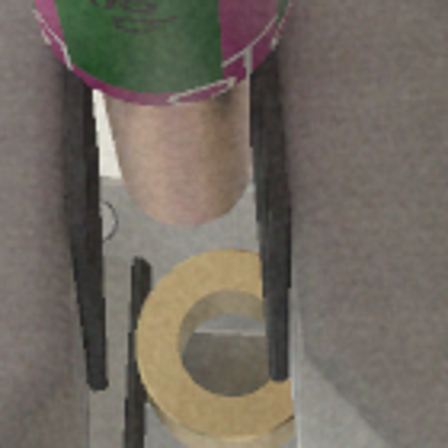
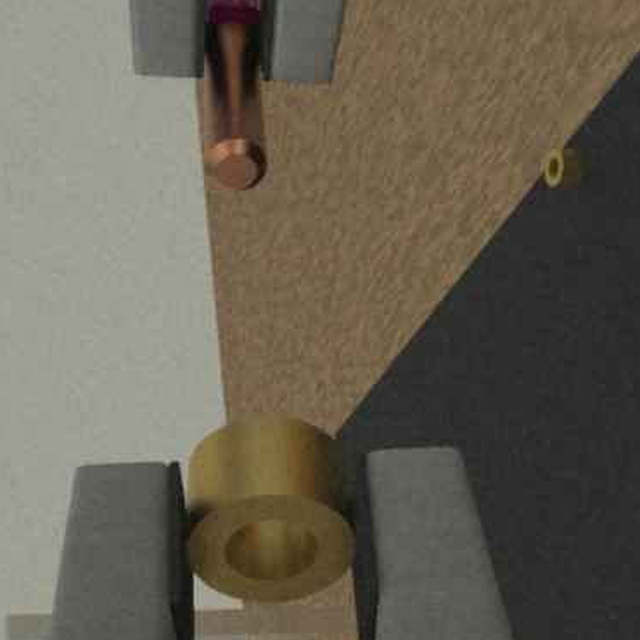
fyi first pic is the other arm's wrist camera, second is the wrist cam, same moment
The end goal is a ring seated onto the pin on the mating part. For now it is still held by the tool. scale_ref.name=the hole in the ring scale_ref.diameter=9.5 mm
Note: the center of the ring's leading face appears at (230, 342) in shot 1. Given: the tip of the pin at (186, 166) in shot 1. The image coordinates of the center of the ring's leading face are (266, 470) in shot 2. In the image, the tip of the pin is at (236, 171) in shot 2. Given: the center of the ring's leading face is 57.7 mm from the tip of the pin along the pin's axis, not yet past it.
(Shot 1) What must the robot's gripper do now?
Shift the ring 2.0 mm to the left and 0.9 mm toward the top of the picture. Then push it straight on.
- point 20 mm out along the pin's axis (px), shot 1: (195, 235)
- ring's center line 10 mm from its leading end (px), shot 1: (232, 363)
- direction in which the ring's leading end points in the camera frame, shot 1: [-0.08, -0.39, -0.92]
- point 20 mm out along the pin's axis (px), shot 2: (239, 259)
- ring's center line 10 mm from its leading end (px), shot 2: (270, 543)
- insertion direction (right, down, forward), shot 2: [0.00, -0.67, 0.74]
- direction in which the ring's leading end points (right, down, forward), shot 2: [0.00, -0.67, 0.74]
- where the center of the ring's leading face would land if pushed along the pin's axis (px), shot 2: (250, 166)
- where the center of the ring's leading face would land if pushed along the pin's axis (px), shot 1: (216, 178)

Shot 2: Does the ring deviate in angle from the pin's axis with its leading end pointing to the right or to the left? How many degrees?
0 deg
